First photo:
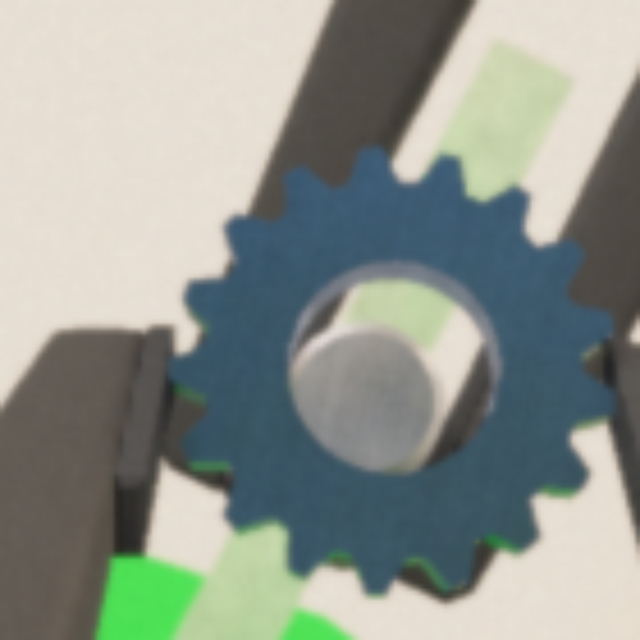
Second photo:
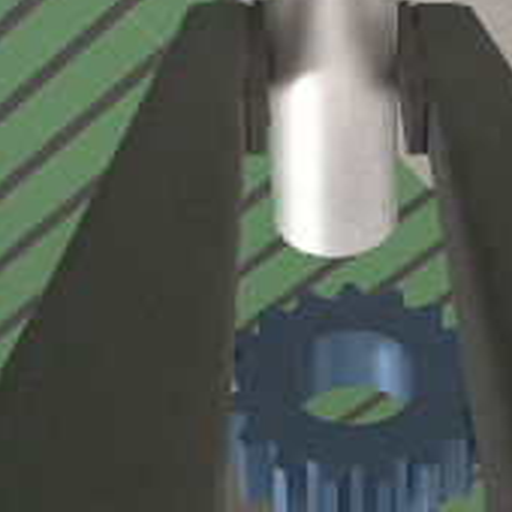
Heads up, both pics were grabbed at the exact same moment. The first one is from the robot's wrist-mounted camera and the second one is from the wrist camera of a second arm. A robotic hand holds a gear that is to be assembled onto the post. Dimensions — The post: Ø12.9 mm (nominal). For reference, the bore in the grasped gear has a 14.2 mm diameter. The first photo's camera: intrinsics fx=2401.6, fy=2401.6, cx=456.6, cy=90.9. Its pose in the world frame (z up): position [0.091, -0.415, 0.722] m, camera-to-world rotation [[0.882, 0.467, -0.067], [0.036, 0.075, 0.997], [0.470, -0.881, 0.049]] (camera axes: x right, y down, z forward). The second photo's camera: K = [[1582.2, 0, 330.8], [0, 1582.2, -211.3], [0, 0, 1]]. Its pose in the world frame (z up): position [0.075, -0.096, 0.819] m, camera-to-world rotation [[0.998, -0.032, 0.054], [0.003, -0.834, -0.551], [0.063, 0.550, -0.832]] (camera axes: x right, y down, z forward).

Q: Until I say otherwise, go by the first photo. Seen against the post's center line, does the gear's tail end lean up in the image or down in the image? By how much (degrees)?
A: 0°
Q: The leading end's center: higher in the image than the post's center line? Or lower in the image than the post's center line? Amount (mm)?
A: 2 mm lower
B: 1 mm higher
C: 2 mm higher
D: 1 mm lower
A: D
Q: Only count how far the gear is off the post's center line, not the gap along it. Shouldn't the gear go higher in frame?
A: Yes
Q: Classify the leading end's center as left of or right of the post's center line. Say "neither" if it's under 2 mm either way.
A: neither
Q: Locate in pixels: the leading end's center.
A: (390, 380)
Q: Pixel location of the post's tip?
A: (364, 401)
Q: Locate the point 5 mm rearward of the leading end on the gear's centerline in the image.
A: (393, 371)
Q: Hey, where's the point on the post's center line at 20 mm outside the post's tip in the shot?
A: (370, 370)
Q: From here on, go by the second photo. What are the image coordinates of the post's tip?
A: (335, 222)
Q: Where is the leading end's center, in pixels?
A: (353, 376)
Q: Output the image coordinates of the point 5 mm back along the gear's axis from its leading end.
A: (353, 411)
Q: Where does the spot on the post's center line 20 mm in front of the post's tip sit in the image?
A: (338, 371)
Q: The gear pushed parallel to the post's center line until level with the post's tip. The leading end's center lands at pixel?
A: (351, 221)
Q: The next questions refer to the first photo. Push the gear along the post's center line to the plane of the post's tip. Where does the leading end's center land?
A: (382, 411)
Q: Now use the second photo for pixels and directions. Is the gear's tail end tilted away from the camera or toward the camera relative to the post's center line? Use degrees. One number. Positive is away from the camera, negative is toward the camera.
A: 0
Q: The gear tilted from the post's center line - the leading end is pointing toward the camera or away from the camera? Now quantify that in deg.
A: 0°
